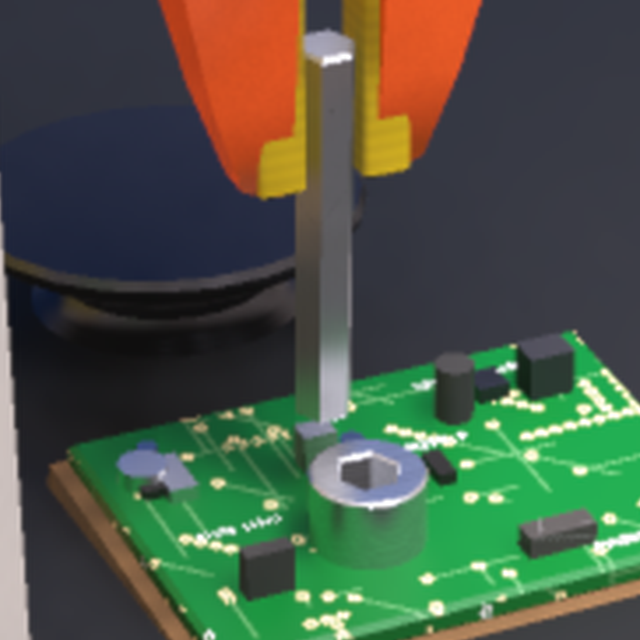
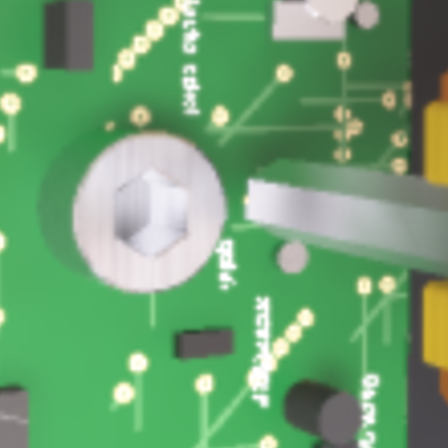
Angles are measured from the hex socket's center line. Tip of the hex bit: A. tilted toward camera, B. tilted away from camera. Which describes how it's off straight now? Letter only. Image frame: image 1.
B

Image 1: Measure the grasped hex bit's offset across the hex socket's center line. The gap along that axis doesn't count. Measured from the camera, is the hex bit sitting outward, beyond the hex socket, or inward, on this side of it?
Outward

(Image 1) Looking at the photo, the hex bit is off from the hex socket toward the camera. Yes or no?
No

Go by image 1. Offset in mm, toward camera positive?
-11.2 mm

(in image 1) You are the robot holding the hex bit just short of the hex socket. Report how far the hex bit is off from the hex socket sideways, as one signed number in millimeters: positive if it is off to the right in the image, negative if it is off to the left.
-6.5 mm
